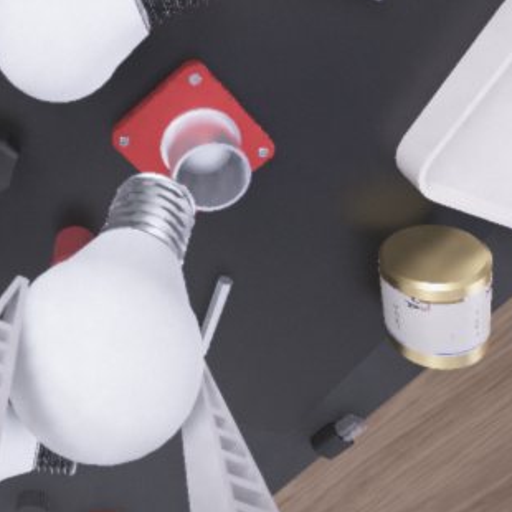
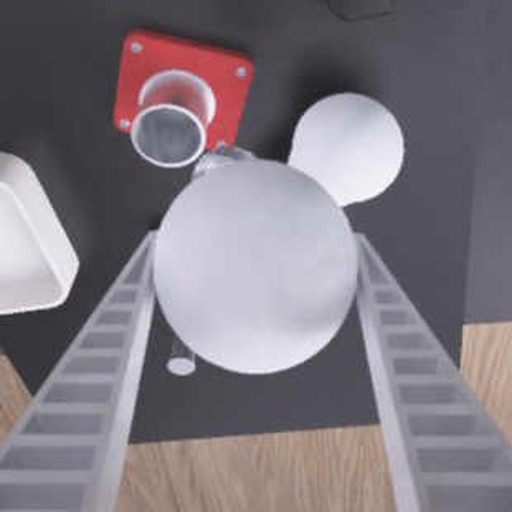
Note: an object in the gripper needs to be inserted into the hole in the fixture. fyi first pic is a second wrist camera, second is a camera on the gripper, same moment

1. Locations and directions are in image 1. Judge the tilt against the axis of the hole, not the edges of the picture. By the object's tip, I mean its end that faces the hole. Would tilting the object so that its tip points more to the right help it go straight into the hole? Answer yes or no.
no
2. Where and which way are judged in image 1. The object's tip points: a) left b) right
b
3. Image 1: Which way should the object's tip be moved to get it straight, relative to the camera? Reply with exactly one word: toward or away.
away
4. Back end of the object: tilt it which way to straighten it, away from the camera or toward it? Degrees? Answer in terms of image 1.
Toward the camera, 4.9°
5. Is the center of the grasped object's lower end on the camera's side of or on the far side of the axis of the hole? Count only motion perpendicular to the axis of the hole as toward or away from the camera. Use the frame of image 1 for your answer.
Camera's side
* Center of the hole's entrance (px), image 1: x=211, y=178
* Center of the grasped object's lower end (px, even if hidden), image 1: x=156, y=202
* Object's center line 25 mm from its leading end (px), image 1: x=136, y=259
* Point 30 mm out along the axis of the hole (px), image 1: x=226, y=223
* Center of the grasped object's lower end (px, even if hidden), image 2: x=228, y=180
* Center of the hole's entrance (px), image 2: x=168, y=136
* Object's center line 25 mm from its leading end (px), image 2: x=237, y=209
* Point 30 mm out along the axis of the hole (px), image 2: x=155, y=183
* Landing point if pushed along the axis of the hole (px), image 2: x=231, y=129
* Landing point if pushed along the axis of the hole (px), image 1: x=149, y=154
